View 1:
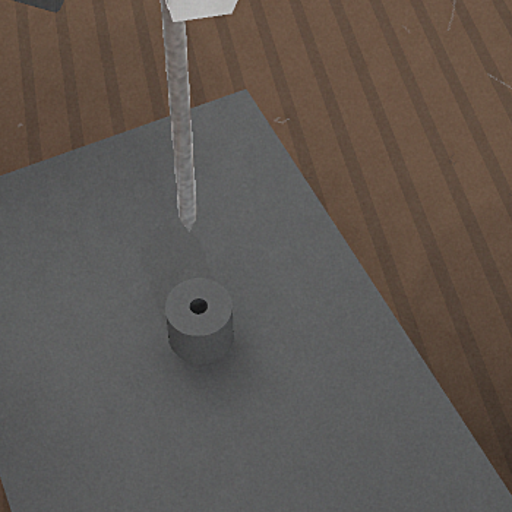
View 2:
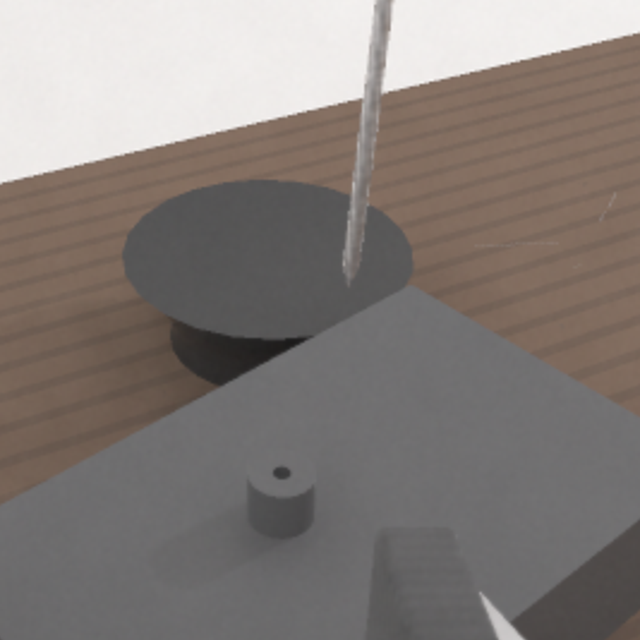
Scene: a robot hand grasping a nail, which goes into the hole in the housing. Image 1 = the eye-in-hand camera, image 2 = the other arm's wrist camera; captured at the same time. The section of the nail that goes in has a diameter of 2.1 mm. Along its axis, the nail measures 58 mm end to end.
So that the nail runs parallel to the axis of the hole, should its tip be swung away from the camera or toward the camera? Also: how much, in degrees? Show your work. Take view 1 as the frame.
Tip at [189, 230]
30 mm back along its center line: [176, 58]
If it were straight, that would be at [171, 44]
The difference has a component of 14.0 px toward the camera
At about 7.42 px/mm, that's 14.0 / 7.42 = 1.9 mm
Its upper end leans asin(1.9 / 30) = 4° that way, so its tip points away from the camera
Answer: Toward, 4°
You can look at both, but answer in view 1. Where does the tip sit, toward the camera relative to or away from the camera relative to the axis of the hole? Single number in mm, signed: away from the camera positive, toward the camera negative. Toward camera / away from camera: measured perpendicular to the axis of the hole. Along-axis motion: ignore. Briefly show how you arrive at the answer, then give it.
View 1: tip at [189, 230], hole at [198, 306]
View 2: tip at [348, 285], hole at [281, 473]
Let g be the gap along the axis, d the offset away from view 1's camera, and s the offset to the right in view 1
s ≈ -0.3 mm
In view 1 it looks 8.7 mm out along the axis: 0.53 g + 0.85 d = 8.7
In view 2 it looks 23.7 mm out along the axis: 0.73 g - 0.29 d + 0.62 s = 23.7
Solving: g = 29.5 mm, d = -8.1 mm
Answer: -8.1
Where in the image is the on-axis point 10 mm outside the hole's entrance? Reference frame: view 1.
[195, 266]
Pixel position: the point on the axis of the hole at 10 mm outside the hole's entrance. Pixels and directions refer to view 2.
[283, 417]
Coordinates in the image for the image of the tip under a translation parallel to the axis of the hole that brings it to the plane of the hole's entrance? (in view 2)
[336, 459]
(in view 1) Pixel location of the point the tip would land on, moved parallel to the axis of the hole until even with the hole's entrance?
[200, 358]
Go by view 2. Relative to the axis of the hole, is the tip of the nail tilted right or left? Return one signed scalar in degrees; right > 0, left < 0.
-3
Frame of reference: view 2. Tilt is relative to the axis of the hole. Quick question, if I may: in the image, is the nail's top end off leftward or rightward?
It is off 3° rightward.
